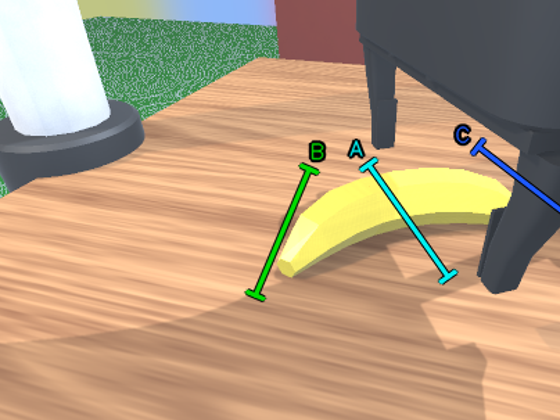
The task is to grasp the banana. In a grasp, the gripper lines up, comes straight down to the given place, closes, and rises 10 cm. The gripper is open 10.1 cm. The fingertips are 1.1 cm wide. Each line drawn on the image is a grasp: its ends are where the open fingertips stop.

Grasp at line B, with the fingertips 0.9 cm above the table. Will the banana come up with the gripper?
No.
